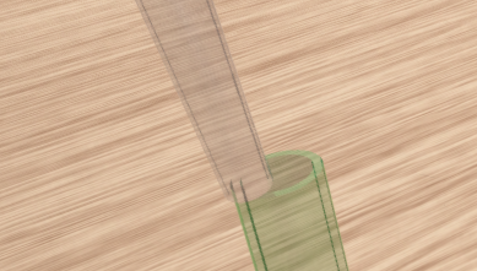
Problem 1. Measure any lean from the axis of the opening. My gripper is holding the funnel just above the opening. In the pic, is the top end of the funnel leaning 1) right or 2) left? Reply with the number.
2

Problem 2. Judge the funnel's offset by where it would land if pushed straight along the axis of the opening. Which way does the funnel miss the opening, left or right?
left

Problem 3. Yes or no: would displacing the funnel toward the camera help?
No

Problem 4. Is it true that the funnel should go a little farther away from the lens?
Yes

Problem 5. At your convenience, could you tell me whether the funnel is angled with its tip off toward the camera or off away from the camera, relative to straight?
Away

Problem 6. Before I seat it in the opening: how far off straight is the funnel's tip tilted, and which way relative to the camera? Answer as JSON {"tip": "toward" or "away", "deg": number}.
{"tip": "away", "deg": 6}

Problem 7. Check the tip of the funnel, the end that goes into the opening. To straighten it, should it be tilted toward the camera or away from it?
Toward the camera
